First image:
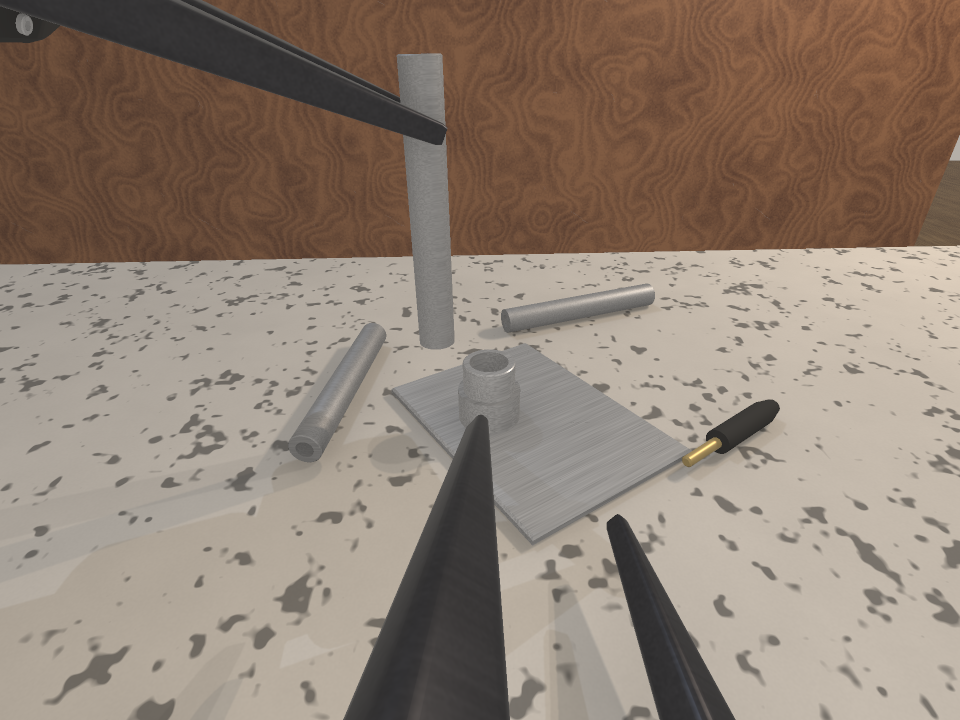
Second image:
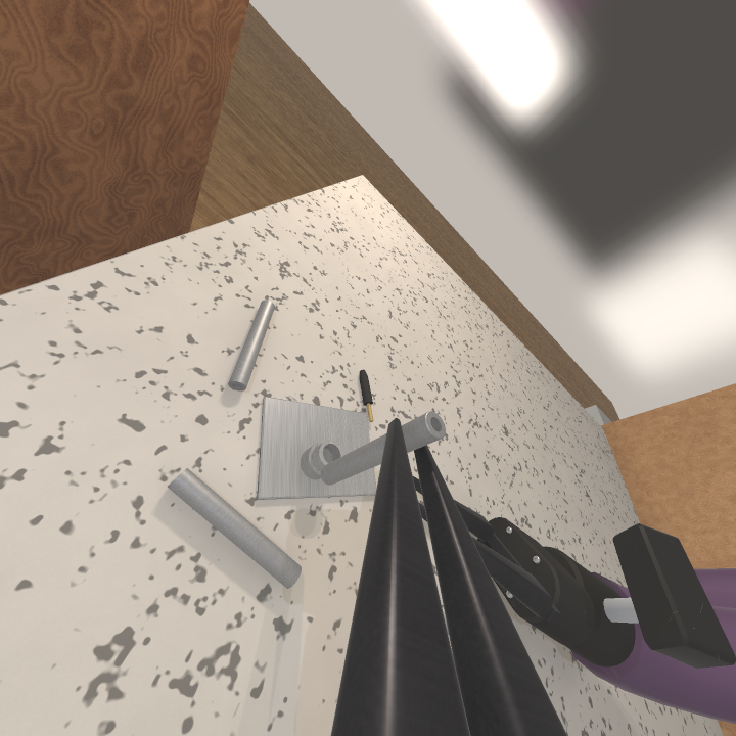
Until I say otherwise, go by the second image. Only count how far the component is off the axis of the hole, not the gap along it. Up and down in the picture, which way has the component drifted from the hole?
Down
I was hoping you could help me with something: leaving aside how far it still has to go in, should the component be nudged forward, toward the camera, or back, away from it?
back
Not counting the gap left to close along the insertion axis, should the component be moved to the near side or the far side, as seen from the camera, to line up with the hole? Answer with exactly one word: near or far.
far
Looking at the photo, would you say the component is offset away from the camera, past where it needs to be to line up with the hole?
No
